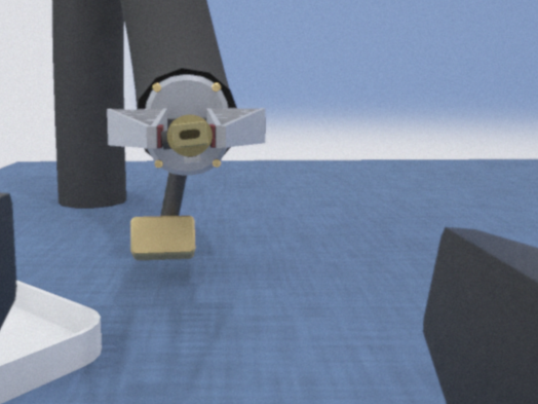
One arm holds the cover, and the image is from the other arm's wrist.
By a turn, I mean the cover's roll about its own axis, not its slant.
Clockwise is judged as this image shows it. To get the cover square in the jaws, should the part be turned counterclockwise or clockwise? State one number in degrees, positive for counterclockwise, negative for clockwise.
-6
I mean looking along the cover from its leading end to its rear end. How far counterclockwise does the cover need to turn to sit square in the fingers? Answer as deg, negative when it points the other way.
-6
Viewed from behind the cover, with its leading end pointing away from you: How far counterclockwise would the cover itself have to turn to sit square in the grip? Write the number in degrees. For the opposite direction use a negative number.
+6
